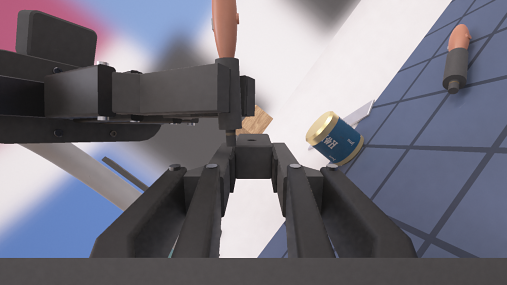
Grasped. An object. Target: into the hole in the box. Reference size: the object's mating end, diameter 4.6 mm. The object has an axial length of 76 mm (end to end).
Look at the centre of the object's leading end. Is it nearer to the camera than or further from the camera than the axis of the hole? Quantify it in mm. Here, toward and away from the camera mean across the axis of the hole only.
Can't tell exactly from this view: somewhere between 38 mm nearer and 26 mm nearer. A closer look or another angle would help.
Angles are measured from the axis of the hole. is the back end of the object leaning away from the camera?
yes
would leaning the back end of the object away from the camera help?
no
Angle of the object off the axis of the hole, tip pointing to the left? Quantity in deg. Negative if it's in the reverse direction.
-2
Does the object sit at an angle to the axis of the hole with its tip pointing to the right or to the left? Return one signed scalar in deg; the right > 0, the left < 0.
2
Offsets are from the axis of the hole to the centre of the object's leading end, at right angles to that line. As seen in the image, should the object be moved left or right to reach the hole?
Right
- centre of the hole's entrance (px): [251, 140]
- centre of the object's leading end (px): [231, 146]
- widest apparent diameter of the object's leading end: 10 px
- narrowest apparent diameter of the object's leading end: 1 px
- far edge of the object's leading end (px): [231, 145]
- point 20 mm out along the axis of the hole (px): [251, 105]
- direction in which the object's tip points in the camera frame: [0.04, 0.99, 0.13]
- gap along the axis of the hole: 3 mm
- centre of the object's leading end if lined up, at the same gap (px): [251, 134]
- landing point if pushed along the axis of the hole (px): [231, 153]
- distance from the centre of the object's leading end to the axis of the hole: 32 mm
